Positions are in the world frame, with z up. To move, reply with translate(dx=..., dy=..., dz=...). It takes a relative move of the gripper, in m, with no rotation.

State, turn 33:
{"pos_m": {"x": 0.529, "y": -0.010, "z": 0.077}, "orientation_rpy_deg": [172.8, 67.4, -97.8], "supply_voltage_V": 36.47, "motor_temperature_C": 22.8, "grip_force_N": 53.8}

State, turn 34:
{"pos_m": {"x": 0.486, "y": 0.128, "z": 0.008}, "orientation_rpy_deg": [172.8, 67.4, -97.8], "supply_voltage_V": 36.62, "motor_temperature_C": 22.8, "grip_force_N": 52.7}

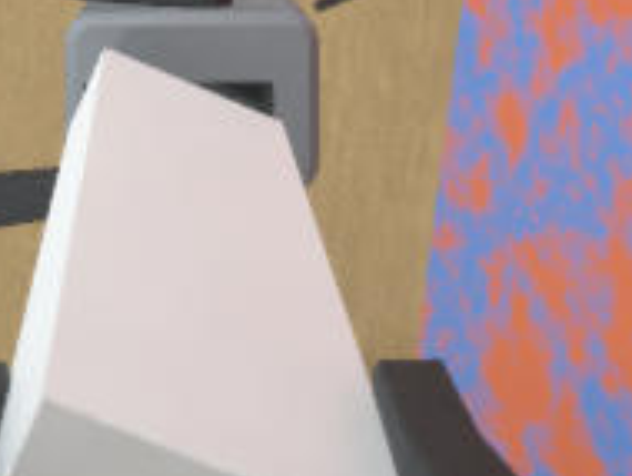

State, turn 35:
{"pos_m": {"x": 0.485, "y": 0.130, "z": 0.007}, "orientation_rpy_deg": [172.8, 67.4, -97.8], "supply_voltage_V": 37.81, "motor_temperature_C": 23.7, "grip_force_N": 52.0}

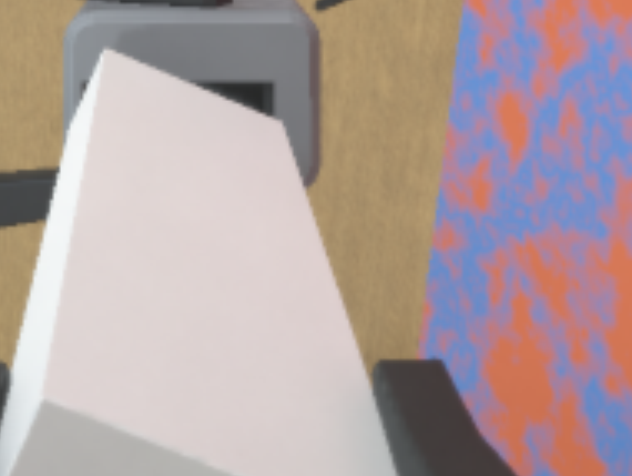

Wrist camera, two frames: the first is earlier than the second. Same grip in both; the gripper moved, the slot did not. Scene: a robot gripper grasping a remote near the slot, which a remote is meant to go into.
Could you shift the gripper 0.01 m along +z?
translate(dx=0.000, dy=0.000, dz=0.010)
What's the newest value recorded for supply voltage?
37.81 V
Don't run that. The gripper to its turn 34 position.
translate(dx=0.001, dy=-0.002, dz=0.001)
